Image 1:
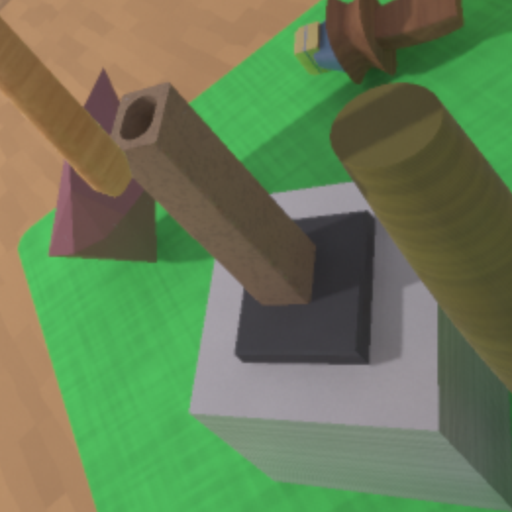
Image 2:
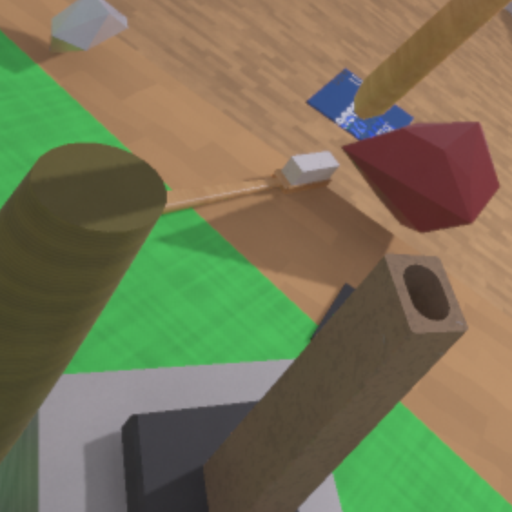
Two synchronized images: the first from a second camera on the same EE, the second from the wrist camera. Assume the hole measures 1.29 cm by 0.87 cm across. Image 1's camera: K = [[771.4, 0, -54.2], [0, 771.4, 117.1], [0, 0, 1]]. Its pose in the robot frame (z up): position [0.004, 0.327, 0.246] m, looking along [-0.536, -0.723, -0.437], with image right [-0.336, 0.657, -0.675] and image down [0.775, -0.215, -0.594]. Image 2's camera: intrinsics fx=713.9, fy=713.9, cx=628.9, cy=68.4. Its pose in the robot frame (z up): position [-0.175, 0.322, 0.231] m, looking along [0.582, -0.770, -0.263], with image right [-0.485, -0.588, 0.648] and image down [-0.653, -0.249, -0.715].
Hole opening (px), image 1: (138, 117)
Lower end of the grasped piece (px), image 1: (122, 184)
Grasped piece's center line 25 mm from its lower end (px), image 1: (35, 91)
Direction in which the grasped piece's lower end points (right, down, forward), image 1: [0.67, 0.68, 0.30]
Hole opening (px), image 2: (426, 291)
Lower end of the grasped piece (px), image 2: (360, 108)
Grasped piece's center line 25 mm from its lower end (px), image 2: (447, 30)
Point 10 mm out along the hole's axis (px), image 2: (457, 258)
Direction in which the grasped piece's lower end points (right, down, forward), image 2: [-0.75, 0.60, 0.28]
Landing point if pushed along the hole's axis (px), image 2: (319, 160)
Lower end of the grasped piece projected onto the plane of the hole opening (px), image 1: (167, 228)

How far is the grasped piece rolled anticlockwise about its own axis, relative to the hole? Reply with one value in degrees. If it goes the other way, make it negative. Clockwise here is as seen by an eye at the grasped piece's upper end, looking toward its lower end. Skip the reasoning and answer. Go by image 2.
-10

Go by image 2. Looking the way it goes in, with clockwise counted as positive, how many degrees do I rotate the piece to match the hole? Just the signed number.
-10

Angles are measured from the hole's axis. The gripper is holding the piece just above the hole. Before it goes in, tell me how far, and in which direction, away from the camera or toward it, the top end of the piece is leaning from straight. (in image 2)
2 degrees, toward the camera

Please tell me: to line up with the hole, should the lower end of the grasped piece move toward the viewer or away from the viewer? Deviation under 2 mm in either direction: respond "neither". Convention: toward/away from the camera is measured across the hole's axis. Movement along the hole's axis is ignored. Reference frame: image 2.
Toward
